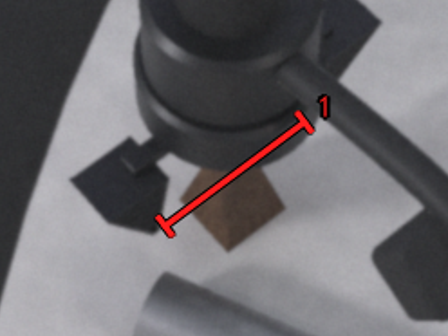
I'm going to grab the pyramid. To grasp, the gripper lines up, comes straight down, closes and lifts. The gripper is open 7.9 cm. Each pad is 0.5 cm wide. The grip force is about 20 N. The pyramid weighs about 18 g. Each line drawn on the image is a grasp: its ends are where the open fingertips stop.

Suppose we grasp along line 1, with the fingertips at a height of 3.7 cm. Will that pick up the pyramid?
Yes.
